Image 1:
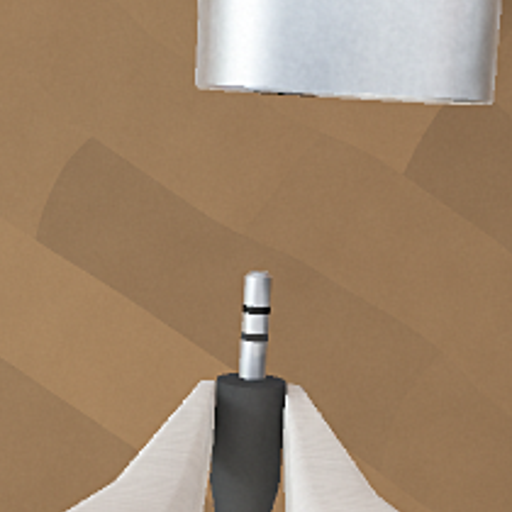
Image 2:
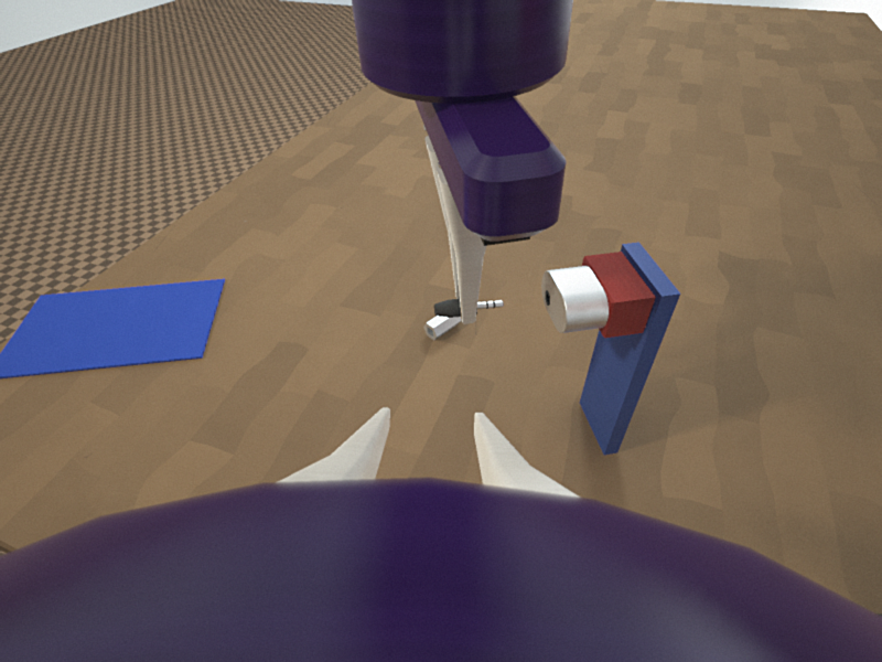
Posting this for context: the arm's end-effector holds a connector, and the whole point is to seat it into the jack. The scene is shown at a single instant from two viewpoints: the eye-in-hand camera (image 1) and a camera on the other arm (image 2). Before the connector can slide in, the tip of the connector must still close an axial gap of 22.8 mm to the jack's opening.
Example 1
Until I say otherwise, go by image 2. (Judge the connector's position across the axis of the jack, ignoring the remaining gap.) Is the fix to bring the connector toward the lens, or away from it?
Toward the lens, 2.4 mm.
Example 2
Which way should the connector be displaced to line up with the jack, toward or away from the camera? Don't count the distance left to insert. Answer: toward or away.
toward
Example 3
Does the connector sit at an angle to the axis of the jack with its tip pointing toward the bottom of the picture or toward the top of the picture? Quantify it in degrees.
Down, 2°
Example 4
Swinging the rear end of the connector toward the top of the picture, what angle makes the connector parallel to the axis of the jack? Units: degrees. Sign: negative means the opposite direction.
-2
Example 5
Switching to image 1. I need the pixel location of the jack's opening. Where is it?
(284,93)
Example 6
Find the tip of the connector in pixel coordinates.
(259,272)
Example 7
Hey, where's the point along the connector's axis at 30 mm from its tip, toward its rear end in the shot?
(243,502)
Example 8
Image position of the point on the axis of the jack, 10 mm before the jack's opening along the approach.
(279,174)
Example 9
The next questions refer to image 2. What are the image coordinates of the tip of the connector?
(502,303)
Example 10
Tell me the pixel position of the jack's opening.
(547,298)
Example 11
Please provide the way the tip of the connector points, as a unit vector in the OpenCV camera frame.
[0.99, -0.10, 0.13]
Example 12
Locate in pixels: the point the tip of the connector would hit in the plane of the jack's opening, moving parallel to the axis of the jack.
(546,298)
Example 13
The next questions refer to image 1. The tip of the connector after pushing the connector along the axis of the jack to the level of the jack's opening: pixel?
(269,93)
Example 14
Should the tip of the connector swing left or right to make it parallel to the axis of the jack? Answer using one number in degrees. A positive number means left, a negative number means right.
1
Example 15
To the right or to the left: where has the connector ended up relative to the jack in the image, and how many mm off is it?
To the left, 1.9 mm
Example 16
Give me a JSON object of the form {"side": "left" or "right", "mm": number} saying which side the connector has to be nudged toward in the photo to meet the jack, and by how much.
{"side": "right", "mm": 1.9}
